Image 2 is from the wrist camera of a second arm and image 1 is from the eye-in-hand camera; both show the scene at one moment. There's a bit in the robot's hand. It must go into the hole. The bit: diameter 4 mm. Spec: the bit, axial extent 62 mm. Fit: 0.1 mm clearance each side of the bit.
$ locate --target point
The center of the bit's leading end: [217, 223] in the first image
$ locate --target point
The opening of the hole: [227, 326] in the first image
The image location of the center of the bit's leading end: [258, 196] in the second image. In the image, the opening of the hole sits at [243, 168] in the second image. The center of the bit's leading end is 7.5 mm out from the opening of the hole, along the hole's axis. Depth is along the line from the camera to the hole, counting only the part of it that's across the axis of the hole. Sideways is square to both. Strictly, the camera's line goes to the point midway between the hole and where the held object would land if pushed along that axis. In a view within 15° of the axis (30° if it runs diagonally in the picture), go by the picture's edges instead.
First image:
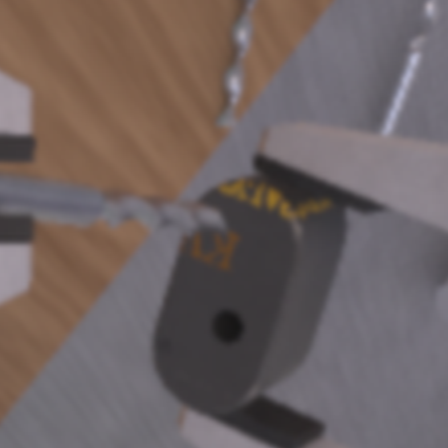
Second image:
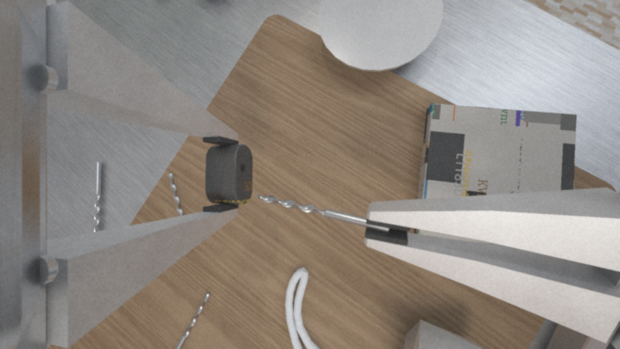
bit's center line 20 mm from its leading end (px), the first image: [147, 213]
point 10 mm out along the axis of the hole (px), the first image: [193, 343]
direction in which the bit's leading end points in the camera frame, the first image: [0.22, 0.04, 0.97]
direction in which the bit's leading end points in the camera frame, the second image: [-0.94, -0.19, 0.30]
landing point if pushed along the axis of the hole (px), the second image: [245, 196]
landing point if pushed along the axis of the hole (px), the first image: [243, 214]

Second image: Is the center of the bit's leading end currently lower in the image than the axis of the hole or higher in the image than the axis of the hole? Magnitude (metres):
0.014 m lower

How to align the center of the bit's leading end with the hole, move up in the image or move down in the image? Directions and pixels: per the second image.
up

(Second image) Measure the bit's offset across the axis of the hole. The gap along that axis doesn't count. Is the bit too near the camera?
No

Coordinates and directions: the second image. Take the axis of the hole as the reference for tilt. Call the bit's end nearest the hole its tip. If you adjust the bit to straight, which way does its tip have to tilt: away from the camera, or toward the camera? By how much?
Away from the camera, 1.7 degrees

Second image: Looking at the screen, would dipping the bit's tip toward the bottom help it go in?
Yes

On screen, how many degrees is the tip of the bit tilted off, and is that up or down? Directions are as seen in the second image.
10.7°, up
